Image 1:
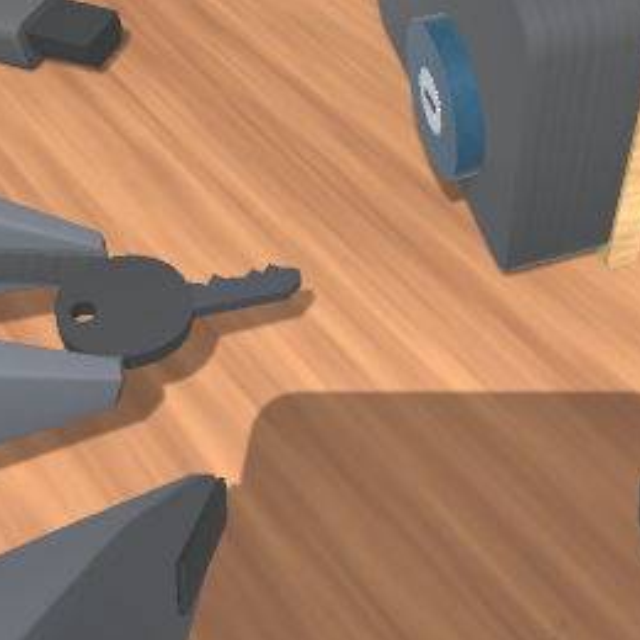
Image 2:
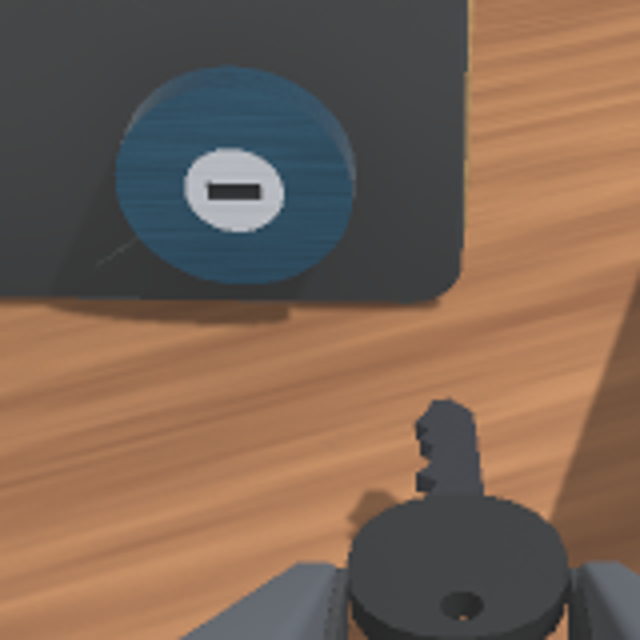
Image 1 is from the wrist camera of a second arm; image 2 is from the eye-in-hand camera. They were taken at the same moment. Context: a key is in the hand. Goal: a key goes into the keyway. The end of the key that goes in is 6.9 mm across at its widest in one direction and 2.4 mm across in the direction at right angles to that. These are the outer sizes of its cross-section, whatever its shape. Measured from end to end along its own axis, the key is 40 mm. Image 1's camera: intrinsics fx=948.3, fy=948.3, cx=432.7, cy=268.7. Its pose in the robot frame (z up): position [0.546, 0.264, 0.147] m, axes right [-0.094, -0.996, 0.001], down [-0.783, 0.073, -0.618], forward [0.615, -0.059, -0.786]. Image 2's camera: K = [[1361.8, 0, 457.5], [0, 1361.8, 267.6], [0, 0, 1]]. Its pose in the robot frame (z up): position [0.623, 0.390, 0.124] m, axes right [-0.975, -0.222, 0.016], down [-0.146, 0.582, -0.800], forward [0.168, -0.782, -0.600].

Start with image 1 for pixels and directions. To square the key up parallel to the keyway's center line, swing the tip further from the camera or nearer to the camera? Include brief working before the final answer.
If it were straight, the key would be seen about 87° from end-on
It's seen about 77° from end-on
Its rear end leans 87 - 77 = 10° nearer to the camera, so its tip points further from the camera
So: Nearer

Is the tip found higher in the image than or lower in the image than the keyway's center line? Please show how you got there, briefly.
Tip at (299, 277), keyway at (430, 101)
Gap along the axis ≈ 32.9 mm
Pushed straight in, it lands at (478, 232)
Its miss has a component of 138.0 px toward the bottom of the picture
Scale that way ≈ 5.41 px/mm
Offset = 138.0 / 5.41 = 25.5 mm
So: Lower

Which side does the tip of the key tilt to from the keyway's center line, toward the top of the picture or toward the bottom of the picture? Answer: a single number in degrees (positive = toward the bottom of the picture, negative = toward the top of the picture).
4

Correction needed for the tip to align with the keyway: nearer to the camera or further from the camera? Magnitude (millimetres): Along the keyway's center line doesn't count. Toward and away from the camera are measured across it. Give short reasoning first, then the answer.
Image 1: tip at (299, 277), keyway at (430, 101)
Image 2: tip at (442, 407), keyway at (234, 191)
Let g be the gap along the axis, d the offset away from image 1's camera, and s the offset downward in image 1
s ≈ 25.5 mm
In image 1 it looks 28.6 mm out along the axis: 0.97 g + 0.23 d - 0.02 s = 28.6
In image 2 it looks 18.7 mm out along the axis: 0.57 g + 0.73 d + 0.37 s = 18.7
Solving: g = 33.1 mm, d = -13.2 mm
So: Further, 13.2 mm
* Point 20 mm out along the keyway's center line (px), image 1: (328, 123)
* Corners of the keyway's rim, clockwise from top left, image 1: (424, 84), (436, 108), (436, 118), (424, 94)
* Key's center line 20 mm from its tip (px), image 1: (183, 299)
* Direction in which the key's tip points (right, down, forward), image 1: [0.92, -0.18, 0.36]
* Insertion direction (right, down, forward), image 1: [0.95, -0.25, 0.19]
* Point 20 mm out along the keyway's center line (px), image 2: (212, 284)
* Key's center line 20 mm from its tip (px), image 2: (452, 514)
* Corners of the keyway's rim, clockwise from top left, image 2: (206, 182), (260, 183), (262, 199), (208, 199)
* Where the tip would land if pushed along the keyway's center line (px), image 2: (444, 241)

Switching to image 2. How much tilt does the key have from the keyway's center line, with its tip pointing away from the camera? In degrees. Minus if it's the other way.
10

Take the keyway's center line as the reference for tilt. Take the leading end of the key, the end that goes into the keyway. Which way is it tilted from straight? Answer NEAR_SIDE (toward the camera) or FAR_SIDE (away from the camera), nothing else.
FAR_SIDE
